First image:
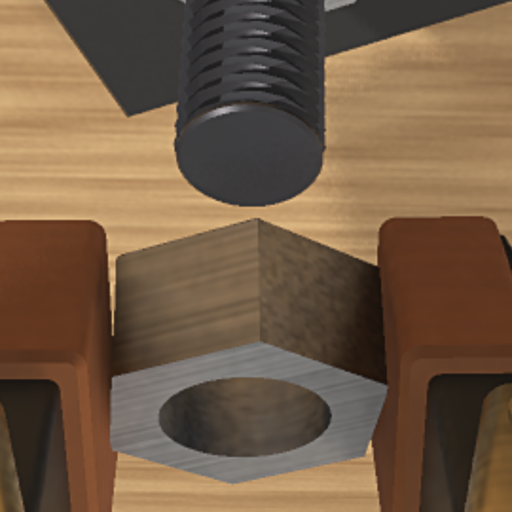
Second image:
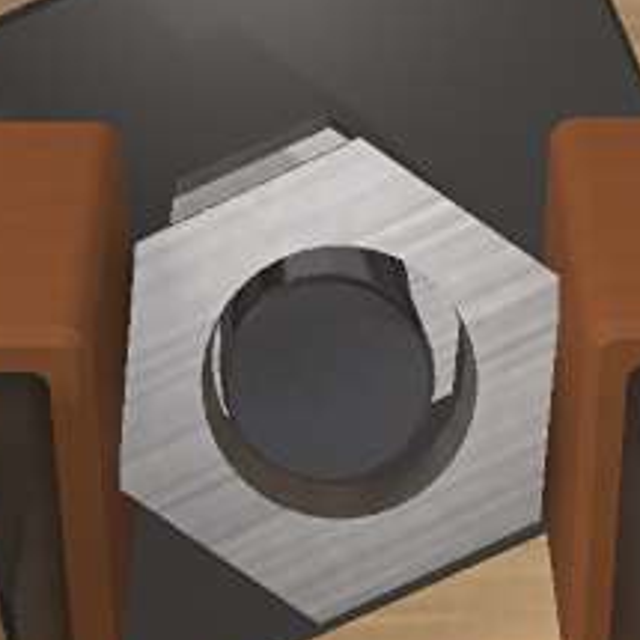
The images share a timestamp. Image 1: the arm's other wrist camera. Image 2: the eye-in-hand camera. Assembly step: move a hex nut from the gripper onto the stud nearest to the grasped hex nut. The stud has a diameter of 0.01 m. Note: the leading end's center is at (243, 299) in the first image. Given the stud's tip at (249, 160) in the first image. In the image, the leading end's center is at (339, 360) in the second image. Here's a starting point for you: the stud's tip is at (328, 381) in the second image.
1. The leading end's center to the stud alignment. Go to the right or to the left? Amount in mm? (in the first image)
0.1 mm right

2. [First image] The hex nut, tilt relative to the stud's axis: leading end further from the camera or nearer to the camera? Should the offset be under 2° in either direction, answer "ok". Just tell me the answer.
Nearer

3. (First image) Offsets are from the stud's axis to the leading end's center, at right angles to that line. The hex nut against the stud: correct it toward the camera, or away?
toward the camera

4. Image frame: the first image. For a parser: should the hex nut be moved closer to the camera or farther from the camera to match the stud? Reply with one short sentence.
It should be moved closer to the camera.

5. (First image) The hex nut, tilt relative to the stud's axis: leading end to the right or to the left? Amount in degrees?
2° left

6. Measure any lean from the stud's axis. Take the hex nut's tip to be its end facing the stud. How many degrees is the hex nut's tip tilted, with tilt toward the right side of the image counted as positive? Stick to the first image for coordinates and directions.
-2°
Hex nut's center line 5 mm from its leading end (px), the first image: (244, 368)
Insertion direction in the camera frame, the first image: [0.00, -0.81, 0.58]
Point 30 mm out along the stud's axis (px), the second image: (361, 573)
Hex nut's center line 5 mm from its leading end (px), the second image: (339, 373)
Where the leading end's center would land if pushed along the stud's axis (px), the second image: (331, 319)
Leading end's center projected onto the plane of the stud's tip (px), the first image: (247, 190)

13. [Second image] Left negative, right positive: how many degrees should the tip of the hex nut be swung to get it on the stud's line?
-2°

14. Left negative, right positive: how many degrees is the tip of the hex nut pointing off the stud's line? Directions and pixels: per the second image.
2°
